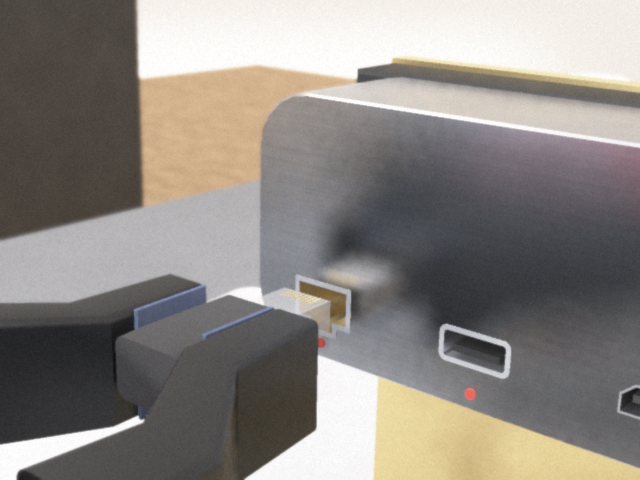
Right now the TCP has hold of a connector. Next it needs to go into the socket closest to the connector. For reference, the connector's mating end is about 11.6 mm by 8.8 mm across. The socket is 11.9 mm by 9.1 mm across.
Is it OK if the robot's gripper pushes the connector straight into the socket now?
Yes. It's lined up and straight, so slide it straight in.
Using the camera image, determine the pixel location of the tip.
[307, 309]
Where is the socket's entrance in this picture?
[322, 303]
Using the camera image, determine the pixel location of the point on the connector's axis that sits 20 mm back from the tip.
[237, 339]
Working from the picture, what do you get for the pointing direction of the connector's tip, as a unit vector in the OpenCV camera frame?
[0.63, -0.22, 0.74]
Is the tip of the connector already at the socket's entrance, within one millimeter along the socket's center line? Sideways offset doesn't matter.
no
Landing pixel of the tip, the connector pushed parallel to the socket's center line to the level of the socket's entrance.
[322, 303]
